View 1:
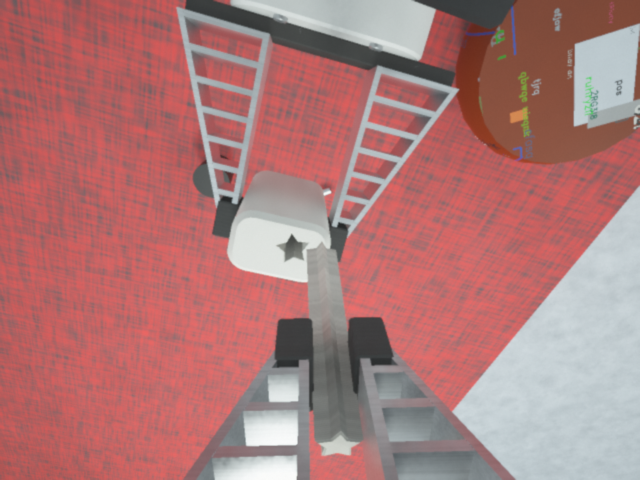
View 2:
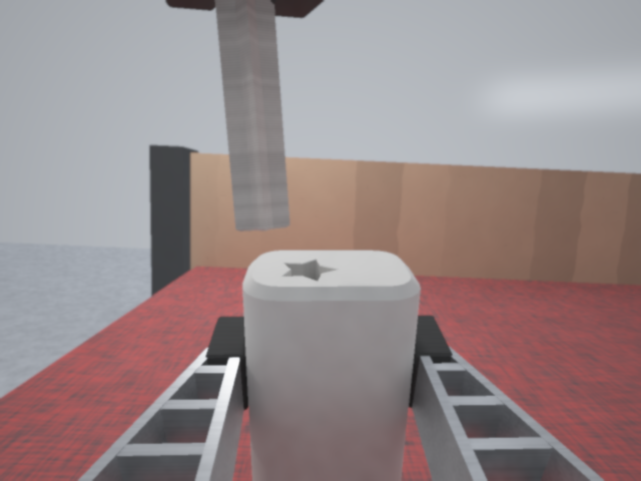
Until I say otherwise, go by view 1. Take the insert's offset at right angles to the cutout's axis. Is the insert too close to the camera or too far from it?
Too close

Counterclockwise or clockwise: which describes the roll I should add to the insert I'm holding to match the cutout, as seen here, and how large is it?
Counterclockwise, 7°.

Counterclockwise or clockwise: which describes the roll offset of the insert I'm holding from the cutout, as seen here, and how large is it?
Clockwise, 7°.

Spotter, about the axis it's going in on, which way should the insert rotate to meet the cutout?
Counterclockwise

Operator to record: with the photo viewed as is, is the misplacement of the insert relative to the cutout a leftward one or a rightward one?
Rightward

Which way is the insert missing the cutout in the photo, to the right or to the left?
It's missing it to the right.

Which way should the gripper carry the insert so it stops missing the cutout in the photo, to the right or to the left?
It should carry it to the left.

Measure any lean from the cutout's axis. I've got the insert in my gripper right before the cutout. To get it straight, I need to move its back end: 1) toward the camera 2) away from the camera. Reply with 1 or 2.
1
